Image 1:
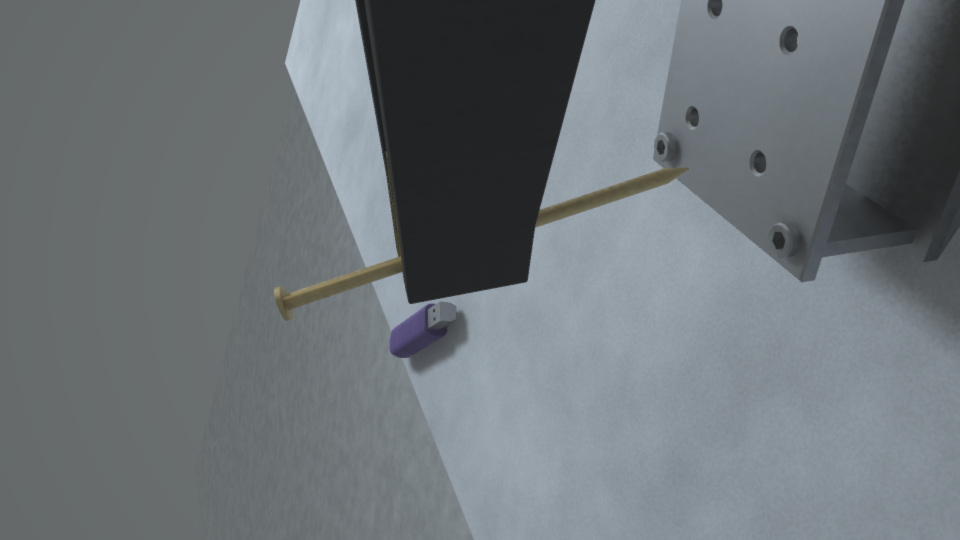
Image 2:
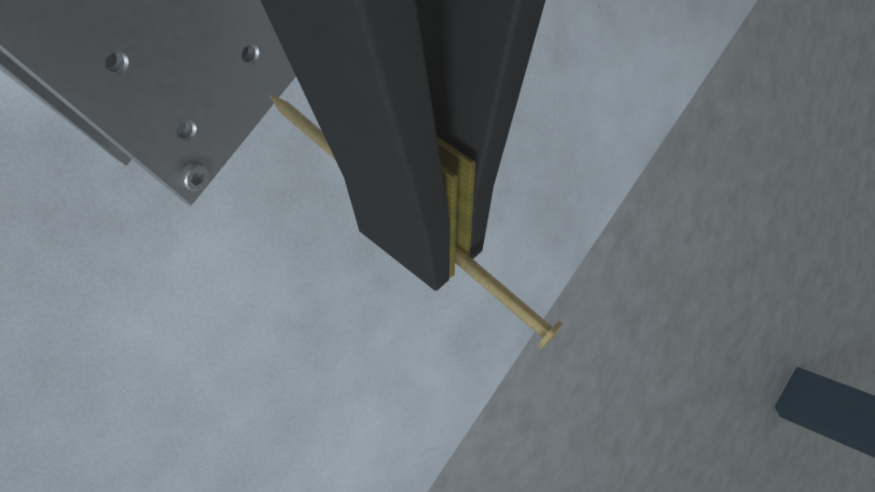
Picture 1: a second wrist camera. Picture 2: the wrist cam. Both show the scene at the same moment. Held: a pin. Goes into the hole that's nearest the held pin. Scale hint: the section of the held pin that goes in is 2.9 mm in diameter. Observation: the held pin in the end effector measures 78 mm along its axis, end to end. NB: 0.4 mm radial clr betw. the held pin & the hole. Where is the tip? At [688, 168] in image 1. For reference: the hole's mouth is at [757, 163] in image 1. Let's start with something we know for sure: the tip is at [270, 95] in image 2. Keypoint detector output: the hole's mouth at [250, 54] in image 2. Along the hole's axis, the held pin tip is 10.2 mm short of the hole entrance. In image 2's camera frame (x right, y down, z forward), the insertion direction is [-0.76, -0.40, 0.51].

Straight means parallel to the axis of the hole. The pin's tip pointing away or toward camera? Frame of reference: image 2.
toward

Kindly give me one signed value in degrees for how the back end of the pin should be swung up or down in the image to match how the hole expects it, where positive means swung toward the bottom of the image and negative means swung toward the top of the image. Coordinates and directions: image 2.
-14°

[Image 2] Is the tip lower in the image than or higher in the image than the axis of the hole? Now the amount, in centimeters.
0.6 cm lower

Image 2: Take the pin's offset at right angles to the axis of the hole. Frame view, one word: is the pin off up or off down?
down

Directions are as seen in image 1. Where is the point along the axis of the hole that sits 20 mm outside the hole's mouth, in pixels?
[659, 173]

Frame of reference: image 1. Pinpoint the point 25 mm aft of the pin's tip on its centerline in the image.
[558, 211]

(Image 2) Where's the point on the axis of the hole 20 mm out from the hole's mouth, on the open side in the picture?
[311, 80]

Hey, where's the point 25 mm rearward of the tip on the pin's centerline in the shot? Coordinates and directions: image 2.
[352, 165]

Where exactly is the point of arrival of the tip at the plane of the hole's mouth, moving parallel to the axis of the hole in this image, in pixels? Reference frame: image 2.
[240, 81]

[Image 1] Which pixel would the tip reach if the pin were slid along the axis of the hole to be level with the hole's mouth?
[735, 163]

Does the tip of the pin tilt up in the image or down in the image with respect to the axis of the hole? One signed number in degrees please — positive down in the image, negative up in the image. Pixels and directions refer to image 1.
-12

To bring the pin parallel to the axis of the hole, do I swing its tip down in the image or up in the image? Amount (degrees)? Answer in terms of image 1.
12° down
